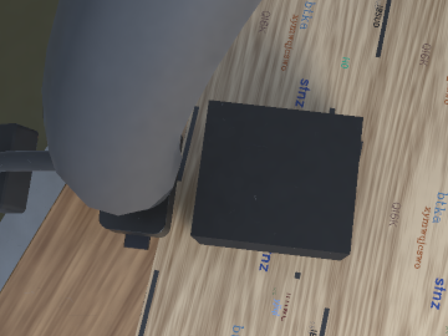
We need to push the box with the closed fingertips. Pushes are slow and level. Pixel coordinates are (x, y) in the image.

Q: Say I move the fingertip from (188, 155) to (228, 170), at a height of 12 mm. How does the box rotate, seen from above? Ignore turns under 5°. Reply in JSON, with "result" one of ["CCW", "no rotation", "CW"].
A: {"result": "no rotation"}
